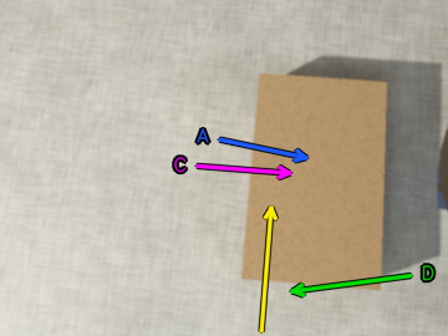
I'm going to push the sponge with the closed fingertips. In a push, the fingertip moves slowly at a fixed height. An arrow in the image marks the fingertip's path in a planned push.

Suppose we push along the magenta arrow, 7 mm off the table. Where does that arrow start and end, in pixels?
From [197, 166] to [289, 173]

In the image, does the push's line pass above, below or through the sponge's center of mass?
Through it

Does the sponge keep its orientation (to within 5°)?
Yes.
